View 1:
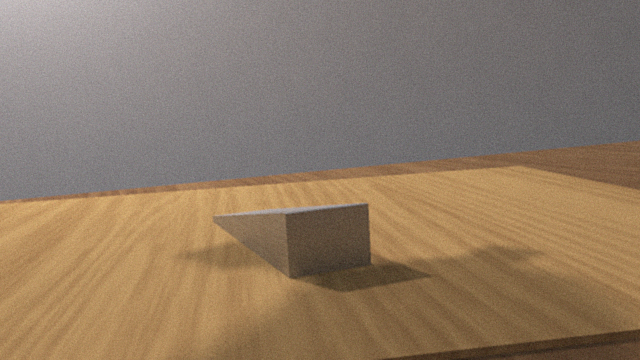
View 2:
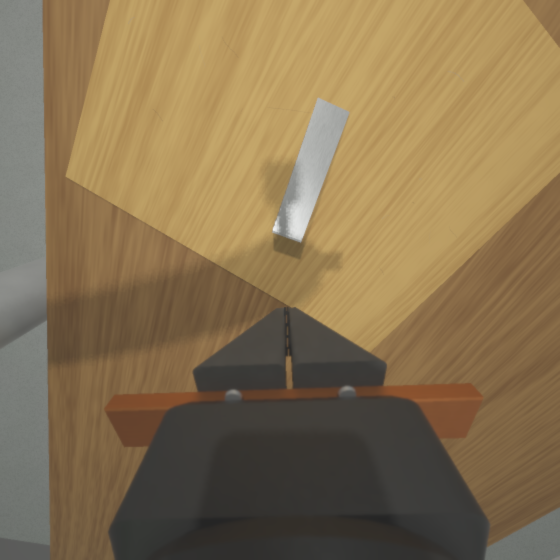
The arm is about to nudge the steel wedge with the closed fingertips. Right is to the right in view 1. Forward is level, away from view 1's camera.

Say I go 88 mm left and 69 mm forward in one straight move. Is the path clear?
Yes.
